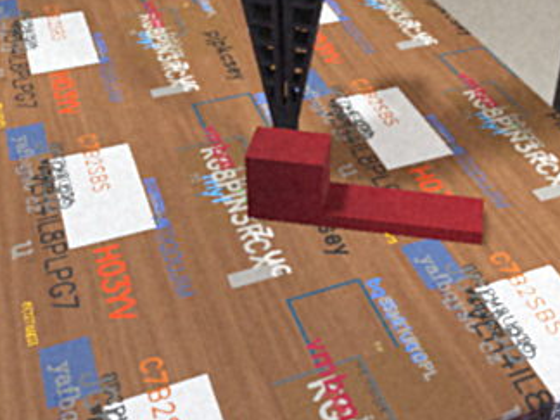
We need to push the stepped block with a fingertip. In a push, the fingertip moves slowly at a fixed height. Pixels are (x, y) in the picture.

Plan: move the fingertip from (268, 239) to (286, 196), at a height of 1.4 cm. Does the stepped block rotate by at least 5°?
Yes.
